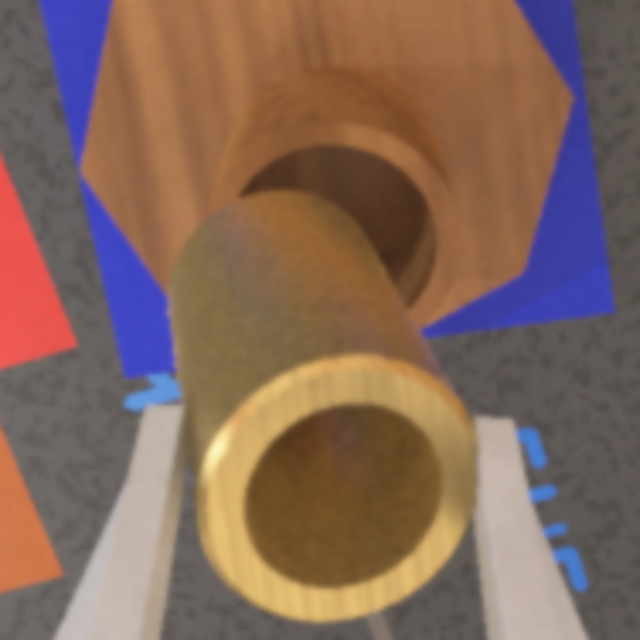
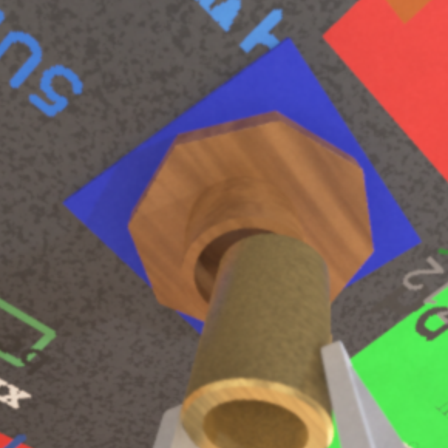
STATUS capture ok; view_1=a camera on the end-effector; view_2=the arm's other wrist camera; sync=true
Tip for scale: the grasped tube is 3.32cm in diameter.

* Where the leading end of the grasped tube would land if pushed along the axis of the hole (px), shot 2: [269, 256]
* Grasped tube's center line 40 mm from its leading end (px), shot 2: [259, 399]
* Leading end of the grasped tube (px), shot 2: [273, 277]
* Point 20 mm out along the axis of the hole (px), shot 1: [330, 307]
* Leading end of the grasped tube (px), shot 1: [274, 291]
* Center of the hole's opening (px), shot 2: [248, 274]
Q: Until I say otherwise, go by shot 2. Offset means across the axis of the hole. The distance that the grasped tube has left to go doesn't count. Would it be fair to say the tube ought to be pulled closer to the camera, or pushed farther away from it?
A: pushed
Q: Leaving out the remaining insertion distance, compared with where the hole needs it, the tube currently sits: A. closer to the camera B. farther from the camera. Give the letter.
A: A
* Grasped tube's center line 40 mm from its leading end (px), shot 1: [329, 453]
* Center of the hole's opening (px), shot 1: [332, 243]
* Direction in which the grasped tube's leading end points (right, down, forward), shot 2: [0.10, -0.53, 0.84]
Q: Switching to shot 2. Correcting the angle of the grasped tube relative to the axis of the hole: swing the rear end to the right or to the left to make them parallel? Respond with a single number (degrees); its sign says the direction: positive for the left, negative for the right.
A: -12
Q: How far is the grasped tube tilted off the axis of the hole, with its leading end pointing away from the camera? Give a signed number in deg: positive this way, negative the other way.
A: -5
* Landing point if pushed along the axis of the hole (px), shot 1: [278, 257]
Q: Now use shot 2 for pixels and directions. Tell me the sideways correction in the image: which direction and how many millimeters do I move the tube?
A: Left, 7.7 mm
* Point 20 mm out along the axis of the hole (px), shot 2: [252, 315]
